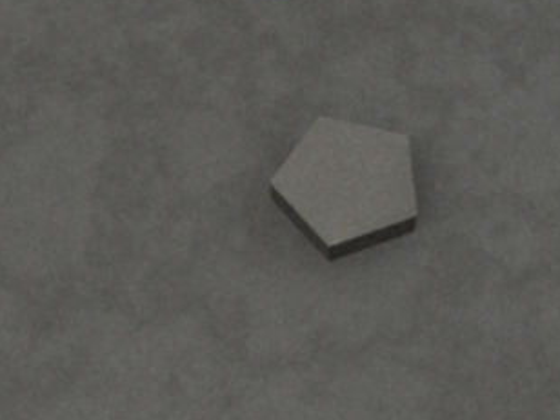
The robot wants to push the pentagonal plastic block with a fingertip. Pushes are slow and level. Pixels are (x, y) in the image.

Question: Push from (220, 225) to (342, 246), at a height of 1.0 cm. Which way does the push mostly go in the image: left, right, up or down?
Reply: right

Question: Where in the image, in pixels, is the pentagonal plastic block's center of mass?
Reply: (348, 186)

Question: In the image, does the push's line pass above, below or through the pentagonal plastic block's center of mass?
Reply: Below it

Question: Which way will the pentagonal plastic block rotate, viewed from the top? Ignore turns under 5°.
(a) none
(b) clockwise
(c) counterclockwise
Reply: c
